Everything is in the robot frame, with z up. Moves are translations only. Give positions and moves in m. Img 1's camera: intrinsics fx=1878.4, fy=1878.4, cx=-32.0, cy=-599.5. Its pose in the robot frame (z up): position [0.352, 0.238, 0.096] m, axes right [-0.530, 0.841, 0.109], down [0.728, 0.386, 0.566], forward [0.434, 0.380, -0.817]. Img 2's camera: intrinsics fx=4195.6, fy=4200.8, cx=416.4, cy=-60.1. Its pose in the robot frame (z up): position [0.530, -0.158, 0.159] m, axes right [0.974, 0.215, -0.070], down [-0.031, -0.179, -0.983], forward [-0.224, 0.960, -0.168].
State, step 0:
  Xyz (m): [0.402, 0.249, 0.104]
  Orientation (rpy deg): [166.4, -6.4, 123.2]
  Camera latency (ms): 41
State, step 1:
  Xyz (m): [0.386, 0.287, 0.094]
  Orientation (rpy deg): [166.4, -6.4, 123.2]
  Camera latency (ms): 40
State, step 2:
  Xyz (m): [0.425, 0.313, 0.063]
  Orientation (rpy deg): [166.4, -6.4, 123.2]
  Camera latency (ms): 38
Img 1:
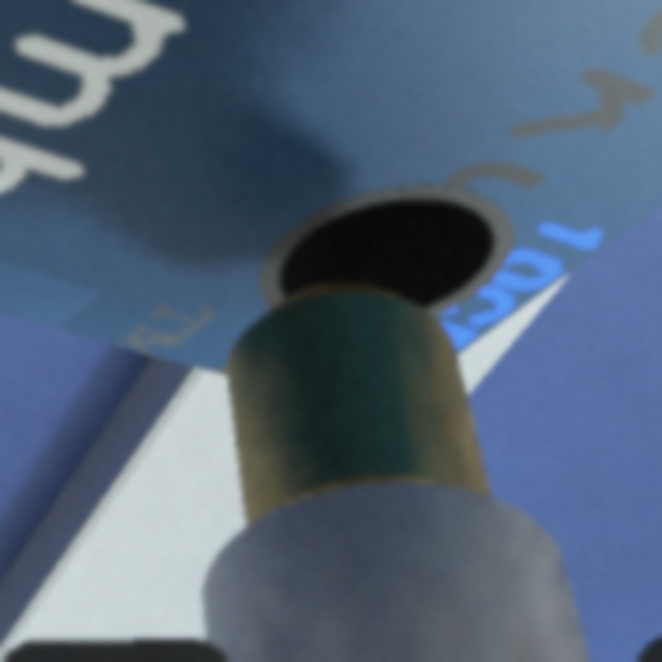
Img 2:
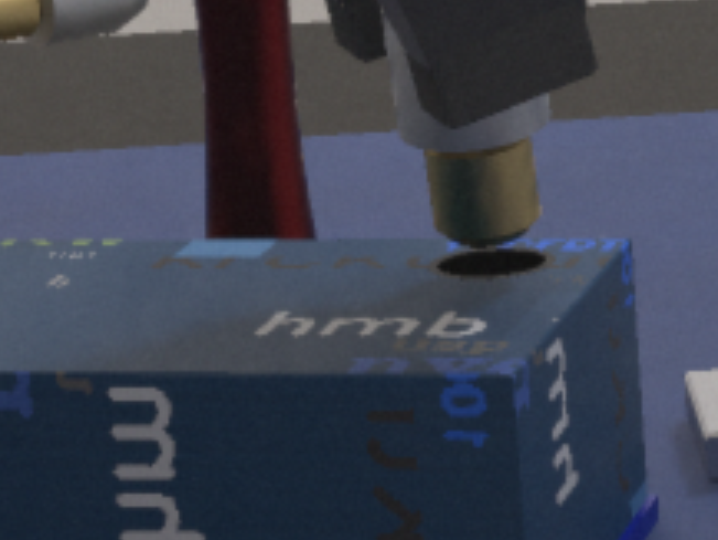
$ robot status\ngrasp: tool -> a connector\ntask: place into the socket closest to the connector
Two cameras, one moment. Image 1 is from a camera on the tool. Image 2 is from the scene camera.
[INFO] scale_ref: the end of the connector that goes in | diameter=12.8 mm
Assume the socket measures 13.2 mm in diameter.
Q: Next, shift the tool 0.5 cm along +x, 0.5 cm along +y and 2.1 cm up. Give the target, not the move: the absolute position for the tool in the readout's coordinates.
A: [0.430, 0.318, 0.084]
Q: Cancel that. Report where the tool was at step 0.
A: [0.402, 0.249, 0.104]
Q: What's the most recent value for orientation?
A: [166.4, -6.4, 123.2]
